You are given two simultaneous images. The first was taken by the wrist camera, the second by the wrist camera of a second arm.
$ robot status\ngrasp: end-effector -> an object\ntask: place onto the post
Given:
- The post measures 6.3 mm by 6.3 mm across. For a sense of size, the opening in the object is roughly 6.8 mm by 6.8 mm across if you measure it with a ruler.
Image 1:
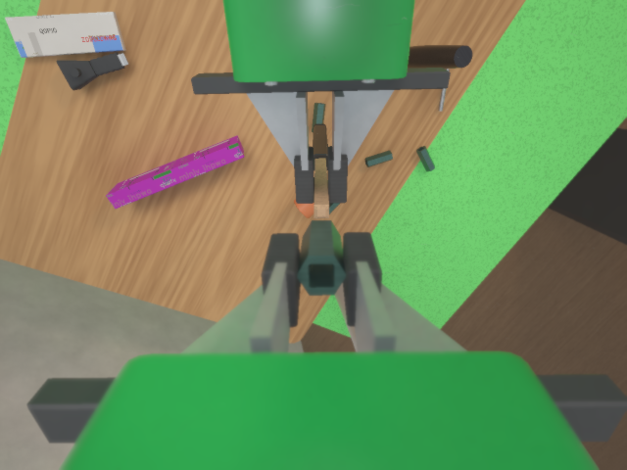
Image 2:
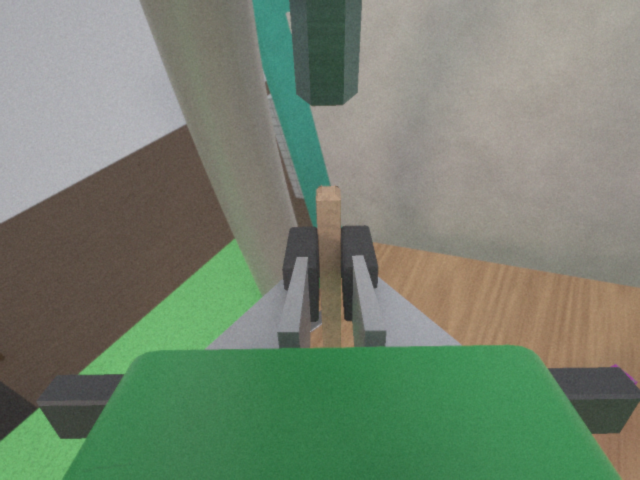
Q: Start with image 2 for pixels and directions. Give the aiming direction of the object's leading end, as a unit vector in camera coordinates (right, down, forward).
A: [0.03, 0.71, 0.70]

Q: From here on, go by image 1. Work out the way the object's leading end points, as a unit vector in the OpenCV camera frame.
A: [0.02, -0.32, 0.95]

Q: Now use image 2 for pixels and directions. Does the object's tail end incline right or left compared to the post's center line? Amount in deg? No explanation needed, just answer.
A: 1° right

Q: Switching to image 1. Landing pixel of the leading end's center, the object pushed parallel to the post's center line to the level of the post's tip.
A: (321, 208)

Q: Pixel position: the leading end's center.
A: (321, 235)

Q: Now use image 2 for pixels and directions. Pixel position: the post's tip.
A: (328, 189)

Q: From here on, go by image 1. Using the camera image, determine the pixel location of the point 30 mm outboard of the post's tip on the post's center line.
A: (322, 250)

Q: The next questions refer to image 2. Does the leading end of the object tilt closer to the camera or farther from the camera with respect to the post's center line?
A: Farther

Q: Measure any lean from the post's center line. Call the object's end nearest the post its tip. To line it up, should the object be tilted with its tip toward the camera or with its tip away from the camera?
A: Tilt it 9° with its tip toward the camera.

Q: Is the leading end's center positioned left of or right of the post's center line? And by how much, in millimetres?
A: 0.2 mm right

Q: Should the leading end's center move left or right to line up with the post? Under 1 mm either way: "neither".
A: neither

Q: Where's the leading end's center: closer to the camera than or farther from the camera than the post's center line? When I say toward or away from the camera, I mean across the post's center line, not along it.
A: Closer

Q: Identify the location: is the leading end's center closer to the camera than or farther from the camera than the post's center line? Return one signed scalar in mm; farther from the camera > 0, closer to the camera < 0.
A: -2.1

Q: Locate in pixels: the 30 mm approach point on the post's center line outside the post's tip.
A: (325, 61)

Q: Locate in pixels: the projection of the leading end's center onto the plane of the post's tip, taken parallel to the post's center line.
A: (329, 193)

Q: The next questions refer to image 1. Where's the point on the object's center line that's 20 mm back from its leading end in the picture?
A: (321, 258)

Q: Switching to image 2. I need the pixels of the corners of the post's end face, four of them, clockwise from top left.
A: (318, 185), (338, 184), (338, 193), (318, 194)

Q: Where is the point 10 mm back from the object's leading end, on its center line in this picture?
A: (326, 43)

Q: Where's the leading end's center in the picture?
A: (326, 94)

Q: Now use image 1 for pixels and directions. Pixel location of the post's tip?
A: (321, 213)

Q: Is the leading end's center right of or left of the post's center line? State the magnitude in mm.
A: 0.2 mm left

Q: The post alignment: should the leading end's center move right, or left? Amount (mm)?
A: 0.2 mm right
